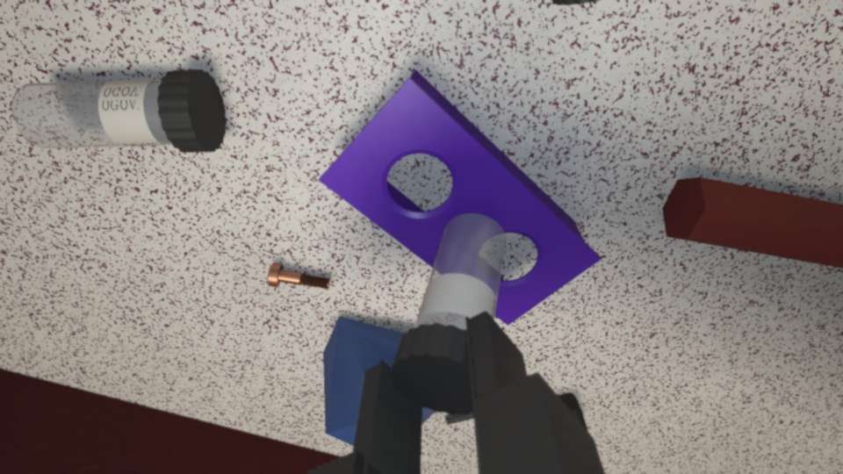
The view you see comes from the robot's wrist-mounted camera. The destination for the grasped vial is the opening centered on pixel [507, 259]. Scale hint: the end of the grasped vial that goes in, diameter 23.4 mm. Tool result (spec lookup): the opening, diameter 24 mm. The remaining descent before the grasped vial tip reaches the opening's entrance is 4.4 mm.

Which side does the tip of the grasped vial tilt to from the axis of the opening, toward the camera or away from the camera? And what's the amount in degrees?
Toward, 6 deg
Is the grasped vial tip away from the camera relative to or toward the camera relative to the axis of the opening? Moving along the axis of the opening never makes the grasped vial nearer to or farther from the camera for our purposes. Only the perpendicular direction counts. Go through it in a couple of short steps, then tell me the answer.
Tip at (475, 236), opening at (507, 259)
Gap along the axis ≈ 4.4 mm
Pushed straight in, it lands at (474, 230)
Its miss has a component of 35.0 px toward the camera
Scale that way ≈ 2.11 px/mm
Offset = 35.0 / 2.11 = 16.6 mm
=> Toward
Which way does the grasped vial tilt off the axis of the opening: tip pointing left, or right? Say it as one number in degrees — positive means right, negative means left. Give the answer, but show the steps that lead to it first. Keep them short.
Tip at (475, 236)
50 mm back along its center line: (450, 344)
If it were straight, that would be at (487, 329)
The difference has a component of 41.0 px left
At about 3.41 px/mm, that's 41.0 / 3.41 = 12.0 mm
Its tail end leans asin(12.0 / 50) = 14° that way, so its tip points right
=> 14
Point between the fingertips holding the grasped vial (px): (442, 359)
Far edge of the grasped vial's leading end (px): (480, 256)
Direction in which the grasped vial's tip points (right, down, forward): [0.23, -0.64, 0.73]
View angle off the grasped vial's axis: 42 deg
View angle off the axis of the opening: 36 deg
